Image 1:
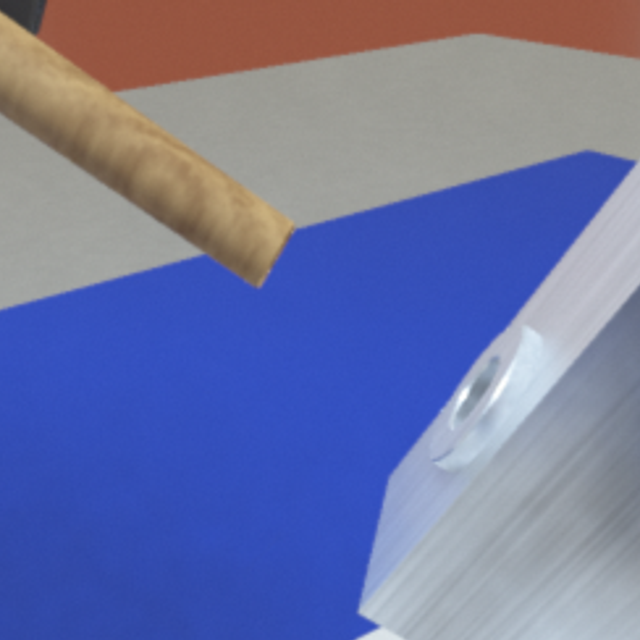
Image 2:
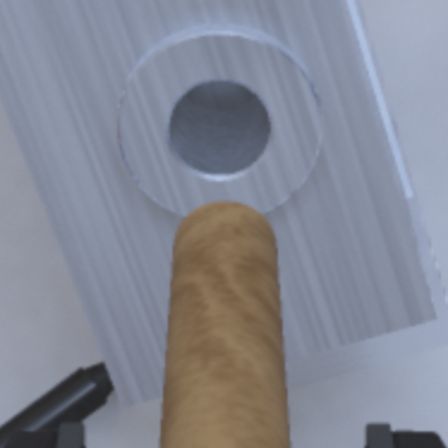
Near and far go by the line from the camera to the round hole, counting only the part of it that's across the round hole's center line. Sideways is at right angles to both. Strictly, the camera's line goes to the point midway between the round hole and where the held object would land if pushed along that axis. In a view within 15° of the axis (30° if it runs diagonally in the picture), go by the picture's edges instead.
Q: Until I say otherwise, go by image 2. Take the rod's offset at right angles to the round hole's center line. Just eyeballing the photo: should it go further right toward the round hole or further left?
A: It should go further left.

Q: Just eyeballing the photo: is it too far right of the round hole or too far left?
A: It's too far right.

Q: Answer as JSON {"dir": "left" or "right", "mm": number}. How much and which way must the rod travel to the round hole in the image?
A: {"dir": "left", "mm": 0.7}
